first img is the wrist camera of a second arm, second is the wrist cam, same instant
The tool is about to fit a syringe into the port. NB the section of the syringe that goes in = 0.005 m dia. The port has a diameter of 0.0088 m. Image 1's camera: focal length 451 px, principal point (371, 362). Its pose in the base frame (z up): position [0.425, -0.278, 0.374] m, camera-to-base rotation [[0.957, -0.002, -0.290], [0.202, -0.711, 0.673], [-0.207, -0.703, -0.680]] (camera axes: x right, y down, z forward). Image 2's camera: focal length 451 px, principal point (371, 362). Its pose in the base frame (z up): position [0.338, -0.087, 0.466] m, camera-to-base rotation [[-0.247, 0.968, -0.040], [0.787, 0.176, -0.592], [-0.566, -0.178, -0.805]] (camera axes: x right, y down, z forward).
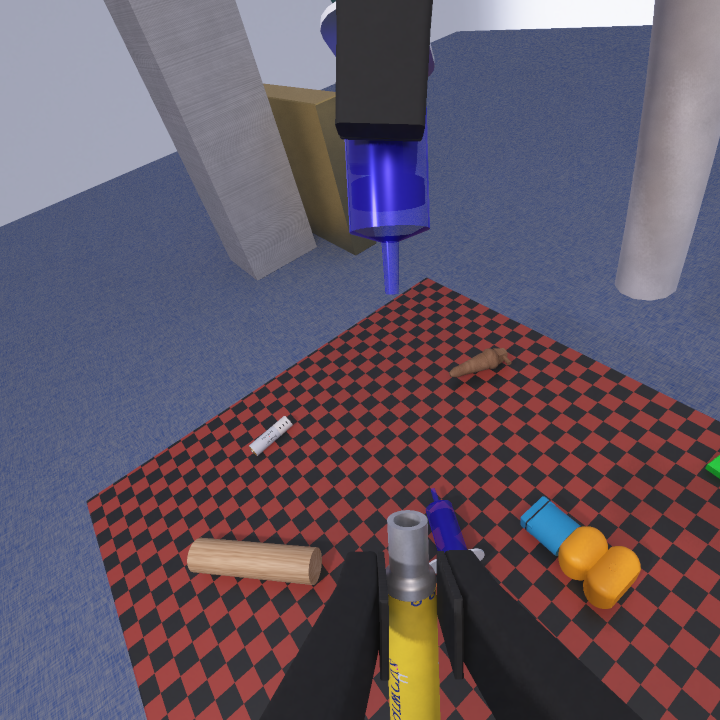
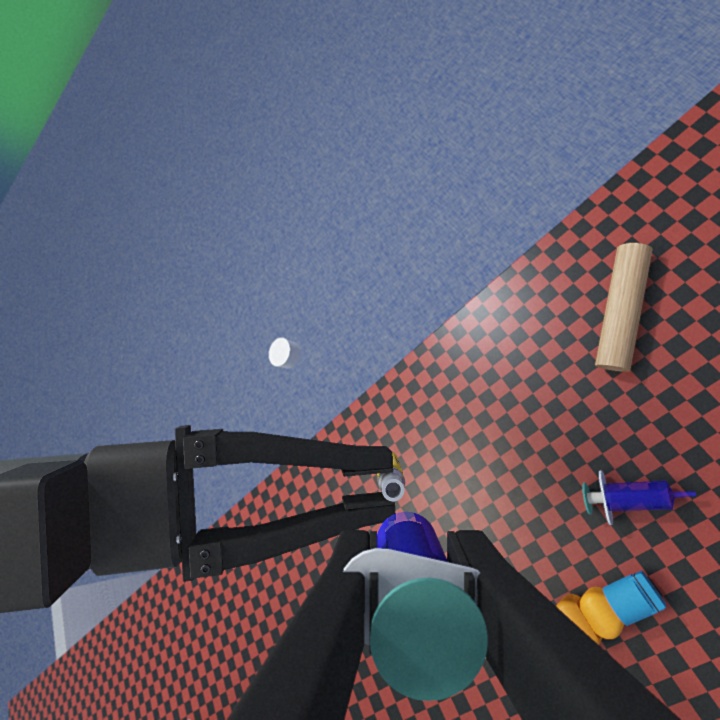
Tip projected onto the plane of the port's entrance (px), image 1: (401, 519)

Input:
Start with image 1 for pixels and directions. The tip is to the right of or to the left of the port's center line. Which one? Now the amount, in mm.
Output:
Left, 2 mm

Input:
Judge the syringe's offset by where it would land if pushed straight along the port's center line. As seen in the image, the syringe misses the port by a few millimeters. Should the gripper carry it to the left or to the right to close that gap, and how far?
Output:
To the right, 2 mm

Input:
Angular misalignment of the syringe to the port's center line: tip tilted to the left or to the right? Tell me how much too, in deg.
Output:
0 deg
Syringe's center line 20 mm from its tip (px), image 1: (389, 222)
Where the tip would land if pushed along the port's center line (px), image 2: (394, 487)
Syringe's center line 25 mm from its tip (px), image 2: (408, 550)
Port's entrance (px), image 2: (393, 490)
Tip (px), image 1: (392, 294)
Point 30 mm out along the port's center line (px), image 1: (403, 427)
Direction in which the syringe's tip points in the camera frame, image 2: [0.00, 0.04, 1.00]
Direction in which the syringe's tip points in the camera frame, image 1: [0.05, 0.99, 0.15]
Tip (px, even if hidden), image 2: (403, 527)
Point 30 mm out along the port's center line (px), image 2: (396, 504)
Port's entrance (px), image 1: (407, 519)
